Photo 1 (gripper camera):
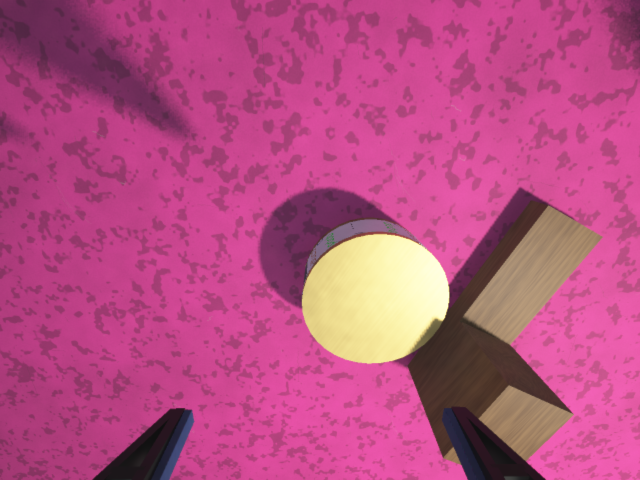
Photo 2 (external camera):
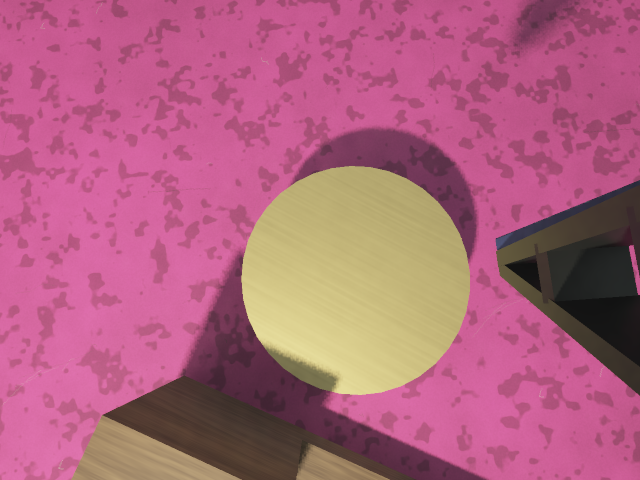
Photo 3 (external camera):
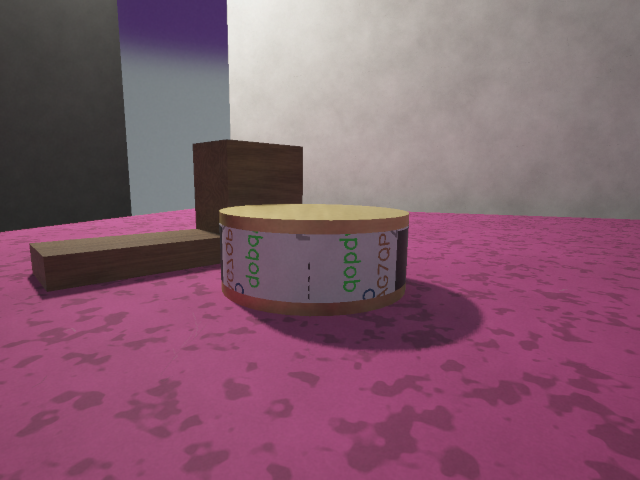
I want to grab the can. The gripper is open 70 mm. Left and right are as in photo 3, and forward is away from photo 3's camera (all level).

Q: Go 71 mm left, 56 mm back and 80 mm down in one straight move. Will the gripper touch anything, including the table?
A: No
